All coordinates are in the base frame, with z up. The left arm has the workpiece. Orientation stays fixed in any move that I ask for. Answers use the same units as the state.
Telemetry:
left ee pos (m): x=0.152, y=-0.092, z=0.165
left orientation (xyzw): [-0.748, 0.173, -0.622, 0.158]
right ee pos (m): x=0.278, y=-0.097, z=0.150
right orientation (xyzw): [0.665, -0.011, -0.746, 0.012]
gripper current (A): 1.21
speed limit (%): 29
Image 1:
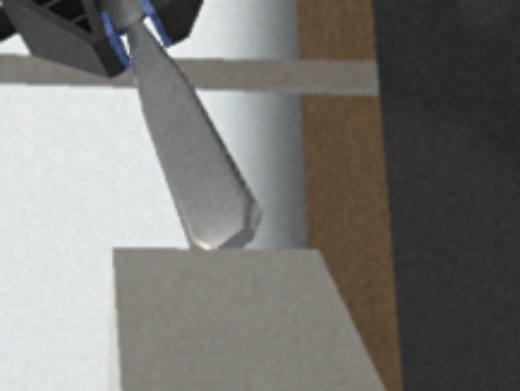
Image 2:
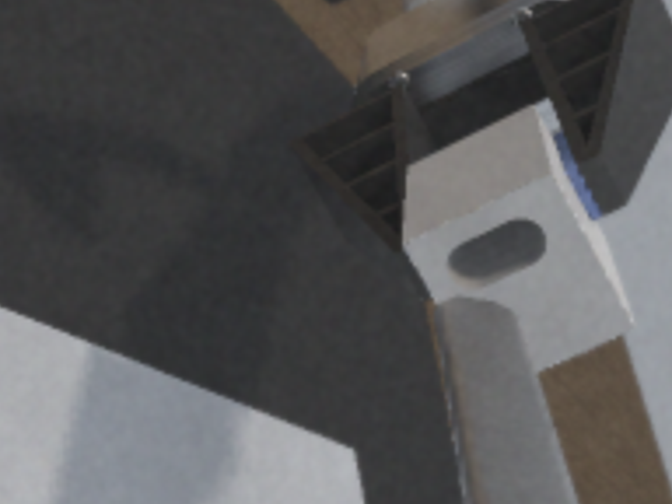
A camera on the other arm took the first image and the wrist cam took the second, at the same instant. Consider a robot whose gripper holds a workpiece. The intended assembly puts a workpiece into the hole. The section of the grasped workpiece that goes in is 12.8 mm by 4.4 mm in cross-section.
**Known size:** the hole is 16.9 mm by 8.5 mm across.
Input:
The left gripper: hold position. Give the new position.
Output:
x=0.152, y=-0.092, z=0.165
